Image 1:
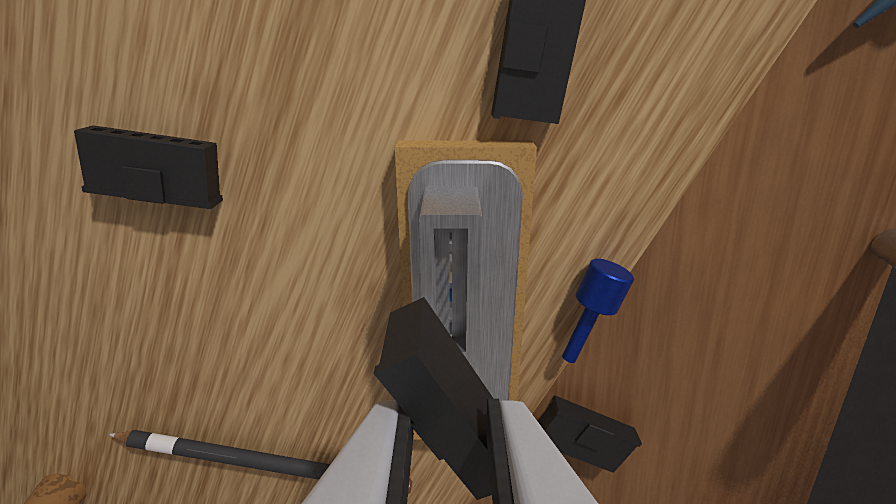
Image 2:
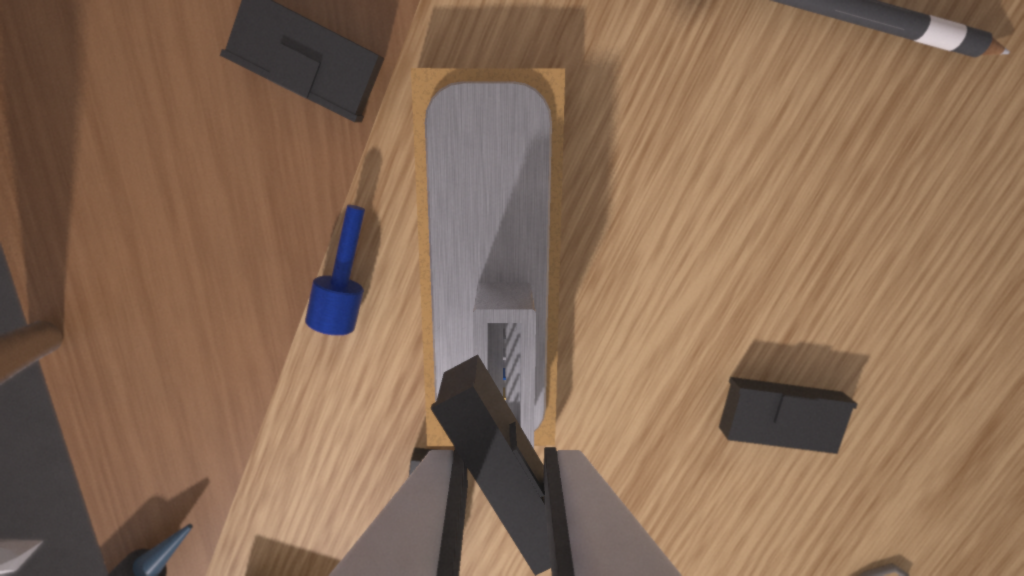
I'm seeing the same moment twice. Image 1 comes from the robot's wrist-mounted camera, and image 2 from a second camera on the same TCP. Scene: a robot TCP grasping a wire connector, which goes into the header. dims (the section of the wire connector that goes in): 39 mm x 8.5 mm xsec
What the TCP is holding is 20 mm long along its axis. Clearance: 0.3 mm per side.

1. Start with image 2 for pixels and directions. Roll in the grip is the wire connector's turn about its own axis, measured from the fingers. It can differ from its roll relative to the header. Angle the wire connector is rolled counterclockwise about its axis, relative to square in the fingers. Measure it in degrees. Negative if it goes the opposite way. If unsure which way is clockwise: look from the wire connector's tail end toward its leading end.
29
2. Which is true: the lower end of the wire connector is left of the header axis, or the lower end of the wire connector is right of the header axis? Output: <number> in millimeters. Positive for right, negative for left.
-0.1
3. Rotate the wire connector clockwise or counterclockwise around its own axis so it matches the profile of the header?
clockwise
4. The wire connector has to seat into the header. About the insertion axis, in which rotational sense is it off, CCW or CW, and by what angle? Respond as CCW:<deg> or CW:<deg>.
CCW:29
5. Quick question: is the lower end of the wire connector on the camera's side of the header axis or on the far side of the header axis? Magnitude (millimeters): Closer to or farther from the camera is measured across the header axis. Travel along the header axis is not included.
camera's side, 3.2 mm
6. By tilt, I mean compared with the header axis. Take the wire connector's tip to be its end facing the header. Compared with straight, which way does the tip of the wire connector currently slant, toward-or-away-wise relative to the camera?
Away from the camera
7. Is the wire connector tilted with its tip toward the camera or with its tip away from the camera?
It's tilted 4° with its tip away from the camera.
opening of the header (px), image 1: [450, 293]
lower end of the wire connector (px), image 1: [450, 365]
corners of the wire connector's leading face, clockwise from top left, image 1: [390, 311], [424, 296], [504, 413], [473, 424]
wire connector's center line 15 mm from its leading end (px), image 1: [450, 415]
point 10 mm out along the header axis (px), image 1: [450, 312]
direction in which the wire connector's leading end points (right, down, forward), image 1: [0.01, -0.48, 0.88]
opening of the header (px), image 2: [504, 391]
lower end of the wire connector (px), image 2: [504, 435]
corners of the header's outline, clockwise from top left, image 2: [487, 323], [521, 322], [520, 455], [488, 455]
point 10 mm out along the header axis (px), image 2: [504, 409]
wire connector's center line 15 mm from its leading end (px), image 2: [505, 471]
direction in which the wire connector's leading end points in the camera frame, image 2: [-0.01, -0.22, 0.98]
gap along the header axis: 27.9 mm
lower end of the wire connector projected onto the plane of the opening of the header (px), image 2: [503, 380]
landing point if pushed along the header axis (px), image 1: [451, 303]
